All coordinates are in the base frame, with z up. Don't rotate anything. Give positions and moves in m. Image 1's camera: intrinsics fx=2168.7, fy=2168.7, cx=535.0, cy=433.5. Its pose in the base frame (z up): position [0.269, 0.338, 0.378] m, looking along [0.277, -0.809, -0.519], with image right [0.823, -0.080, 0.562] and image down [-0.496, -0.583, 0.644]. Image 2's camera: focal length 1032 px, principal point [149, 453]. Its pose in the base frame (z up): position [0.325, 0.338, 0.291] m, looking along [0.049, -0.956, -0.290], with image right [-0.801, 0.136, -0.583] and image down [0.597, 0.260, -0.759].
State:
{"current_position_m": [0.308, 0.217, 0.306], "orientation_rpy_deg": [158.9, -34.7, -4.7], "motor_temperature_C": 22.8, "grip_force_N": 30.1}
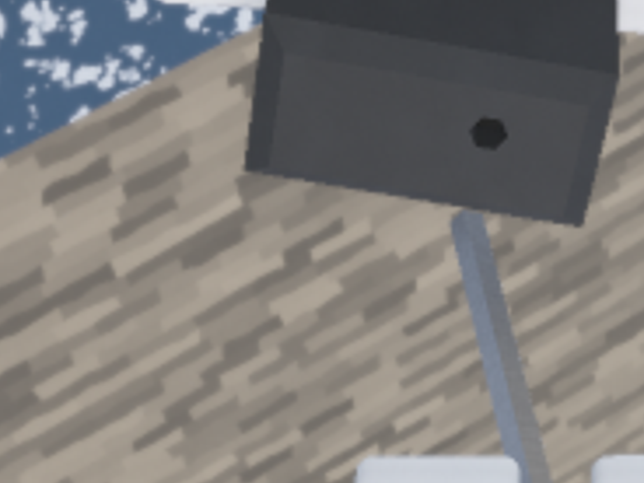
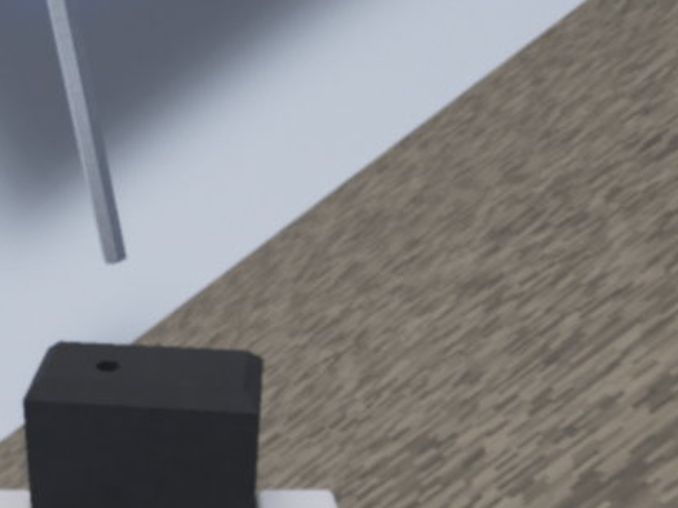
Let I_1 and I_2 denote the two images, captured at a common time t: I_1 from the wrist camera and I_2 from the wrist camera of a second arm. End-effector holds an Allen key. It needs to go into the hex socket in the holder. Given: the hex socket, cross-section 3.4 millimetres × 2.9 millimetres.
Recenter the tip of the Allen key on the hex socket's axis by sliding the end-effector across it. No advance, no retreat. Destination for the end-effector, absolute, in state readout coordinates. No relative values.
[0.309, 0.217, 0.307]

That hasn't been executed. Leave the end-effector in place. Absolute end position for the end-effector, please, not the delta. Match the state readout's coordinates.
[0.308, 0.217, 0.306]
